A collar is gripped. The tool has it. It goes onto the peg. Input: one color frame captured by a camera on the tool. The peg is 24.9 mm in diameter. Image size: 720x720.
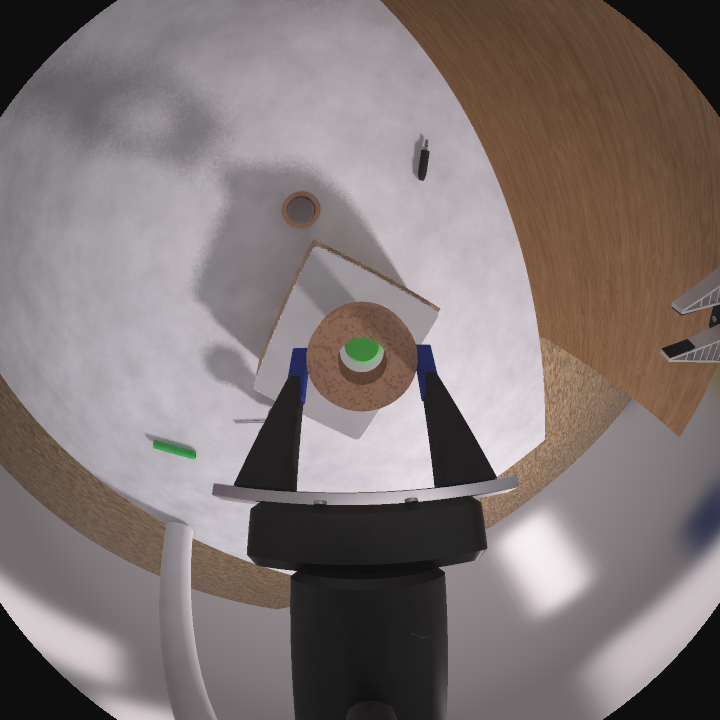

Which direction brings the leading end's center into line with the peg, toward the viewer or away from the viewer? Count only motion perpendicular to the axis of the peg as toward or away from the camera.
Away
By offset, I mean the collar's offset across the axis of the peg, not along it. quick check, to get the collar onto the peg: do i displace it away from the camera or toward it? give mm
away from the camera, 3 mm
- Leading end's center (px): (361, 351)
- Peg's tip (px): (363, 346)
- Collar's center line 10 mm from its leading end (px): (361, 356)
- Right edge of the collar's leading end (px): (410, 356)
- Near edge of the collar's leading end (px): (366, 301)
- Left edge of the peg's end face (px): (347, 345)
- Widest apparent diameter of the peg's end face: 32 px
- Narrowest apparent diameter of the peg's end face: 30 px
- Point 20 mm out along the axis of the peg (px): (362, 356)
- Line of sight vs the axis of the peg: 17.0°
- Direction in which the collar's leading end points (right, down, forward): [0.00, -0.32, 0.95]
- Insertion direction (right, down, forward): [0.04, -0.34, 0.94]
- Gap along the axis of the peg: 20 mm
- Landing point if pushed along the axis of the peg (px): (362, 342)
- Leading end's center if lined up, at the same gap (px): (362, 356)
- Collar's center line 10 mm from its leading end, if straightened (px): (361, 357)
